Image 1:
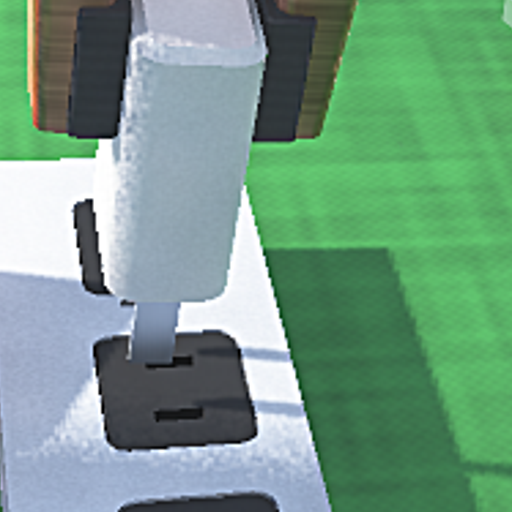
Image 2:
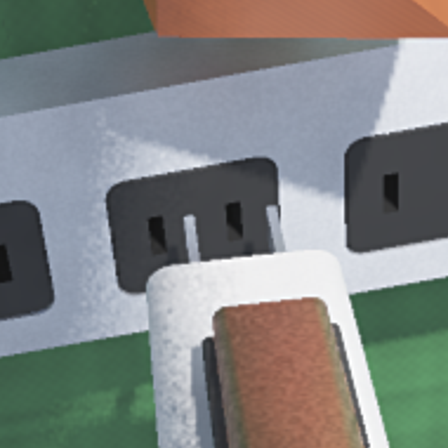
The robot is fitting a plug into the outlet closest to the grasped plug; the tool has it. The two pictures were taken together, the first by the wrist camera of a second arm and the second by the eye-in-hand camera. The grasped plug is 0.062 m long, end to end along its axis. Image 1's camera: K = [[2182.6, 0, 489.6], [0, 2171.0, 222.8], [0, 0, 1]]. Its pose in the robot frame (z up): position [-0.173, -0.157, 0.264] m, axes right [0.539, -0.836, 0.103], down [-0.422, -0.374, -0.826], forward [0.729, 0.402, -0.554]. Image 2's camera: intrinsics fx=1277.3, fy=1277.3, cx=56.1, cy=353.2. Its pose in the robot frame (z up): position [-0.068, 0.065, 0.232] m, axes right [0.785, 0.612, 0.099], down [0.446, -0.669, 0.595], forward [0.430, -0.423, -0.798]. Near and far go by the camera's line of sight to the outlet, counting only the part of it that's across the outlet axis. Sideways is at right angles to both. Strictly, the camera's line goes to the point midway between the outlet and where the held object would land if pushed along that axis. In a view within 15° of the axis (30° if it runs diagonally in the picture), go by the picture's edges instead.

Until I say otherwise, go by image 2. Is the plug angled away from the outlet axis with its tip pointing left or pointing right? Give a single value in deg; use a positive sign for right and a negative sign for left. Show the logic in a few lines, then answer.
Tip at (230, 226)
10 mm back along its center line: (237, 265)
If it were straight, that would be at (244, 260)
The difference has a component of 8.5 px left
At about 6.74 px/mm, that's 8.5 / 6.74 = 1.3 mm
Its tail end leans asin(1.3 / 10) = 7° that way, so its tip points right
So: +7
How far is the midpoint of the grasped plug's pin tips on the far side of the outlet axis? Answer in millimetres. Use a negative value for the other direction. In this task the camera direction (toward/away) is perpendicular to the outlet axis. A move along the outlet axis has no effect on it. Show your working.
Image 2: tip at (230, 226), outlet at (195, 228)
Image 1: tip at (144, 332), outlet at (174, 388)
Let g be the gap along the axis, d the offset away from image 2's camera, and s the offset to the right in image 2
s ≈ 5.3 mm
In image 2 it looks 1.5 mm out along the axis: 0.55 g + 0.84 d - 0.02 s = 1.5
In image 1 it looks 8.2 mm out along the axis: 0.78 g + 0.22 d + 0.58 s = 8.2
Solving: g = 7.4 mm, d = -2.9 mm
So: -2.9
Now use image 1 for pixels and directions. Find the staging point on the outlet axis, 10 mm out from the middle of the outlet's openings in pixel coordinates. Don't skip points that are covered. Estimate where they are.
(176, 335)
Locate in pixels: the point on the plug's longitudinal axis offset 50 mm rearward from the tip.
(183, 65)
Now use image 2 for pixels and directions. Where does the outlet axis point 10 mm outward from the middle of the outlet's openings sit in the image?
(207, 261)
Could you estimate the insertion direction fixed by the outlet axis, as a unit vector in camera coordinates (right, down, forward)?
[-0.10, -0.59, 0.80]
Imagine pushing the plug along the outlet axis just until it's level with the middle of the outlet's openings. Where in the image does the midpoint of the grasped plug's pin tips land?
(221, 202)
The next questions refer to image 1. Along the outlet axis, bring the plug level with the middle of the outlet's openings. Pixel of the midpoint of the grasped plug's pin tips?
(144, 371)
